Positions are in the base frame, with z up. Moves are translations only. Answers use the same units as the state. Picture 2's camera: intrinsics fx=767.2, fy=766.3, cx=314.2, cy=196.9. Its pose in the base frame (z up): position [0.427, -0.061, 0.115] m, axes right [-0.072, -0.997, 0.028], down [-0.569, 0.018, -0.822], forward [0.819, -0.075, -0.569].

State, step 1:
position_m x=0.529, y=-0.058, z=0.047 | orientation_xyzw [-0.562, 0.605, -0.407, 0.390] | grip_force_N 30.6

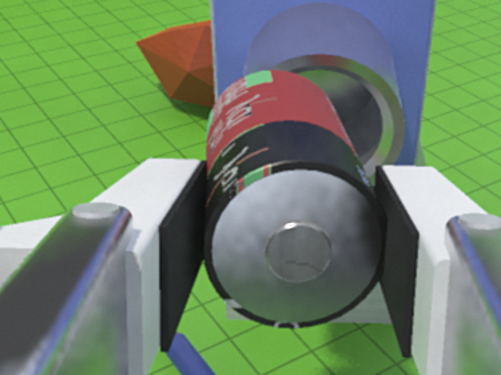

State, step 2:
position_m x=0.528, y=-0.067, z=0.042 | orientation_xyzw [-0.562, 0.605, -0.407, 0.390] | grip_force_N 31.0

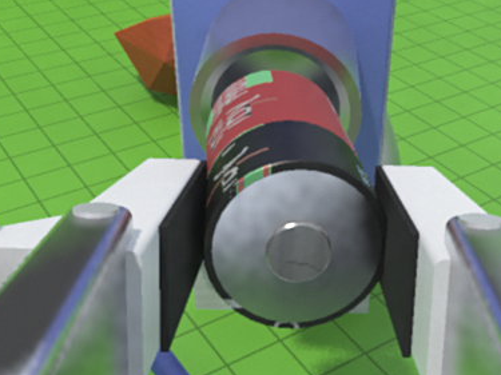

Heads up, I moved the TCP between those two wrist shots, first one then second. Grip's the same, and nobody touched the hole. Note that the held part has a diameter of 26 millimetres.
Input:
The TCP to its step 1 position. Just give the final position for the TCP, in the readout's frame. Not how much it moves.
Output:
x=0.529, y=-0.058, z=0.047
